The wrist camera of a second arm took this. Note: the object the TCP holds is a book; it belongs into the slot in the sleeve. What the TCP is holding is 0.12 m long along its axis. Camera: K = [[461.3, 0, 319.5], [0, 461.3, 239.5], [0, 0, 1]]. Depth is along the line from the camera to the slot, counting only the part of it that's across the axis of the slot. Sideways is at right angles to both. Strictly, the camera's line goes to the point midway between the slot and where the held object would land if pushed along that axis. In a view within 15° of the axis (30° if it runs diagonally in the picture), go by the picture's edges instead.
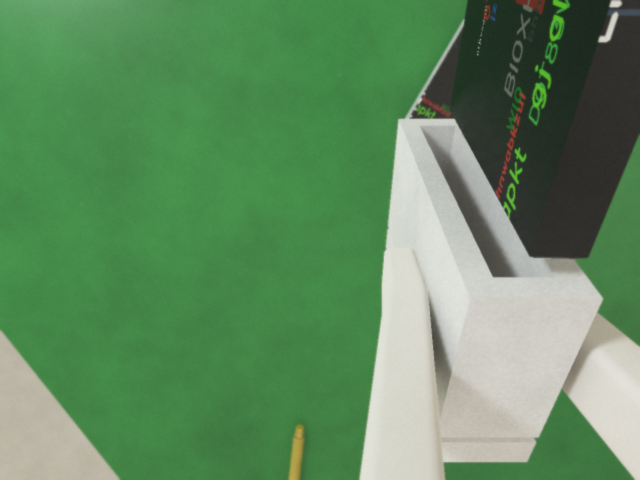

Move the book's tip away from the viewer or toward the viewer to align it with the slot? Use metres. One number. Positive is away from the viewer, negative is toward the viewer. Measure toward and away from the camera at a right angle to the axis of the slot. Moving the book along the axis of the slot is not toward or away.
0.0006
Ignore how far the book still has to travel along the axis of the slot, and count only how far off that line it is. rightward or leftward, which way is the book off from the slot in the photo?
rightward
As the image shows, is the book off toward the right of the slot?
Yes
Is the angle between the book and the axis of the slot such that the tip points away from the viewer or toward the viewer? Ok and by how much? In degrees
0.0°
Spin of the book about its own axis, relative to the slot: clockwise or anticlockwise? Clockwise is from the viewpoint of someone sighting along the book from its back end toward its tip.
clockwise
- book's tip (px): (498, 167)
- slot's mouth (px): (469, 181)
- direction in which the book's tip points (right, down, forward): [0.00, 0.82, 0.57]
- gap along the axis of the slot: 0.0048 m
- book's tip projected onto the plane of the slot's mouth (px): (493, 186)
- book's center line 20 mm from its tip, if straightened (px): (519, 80)
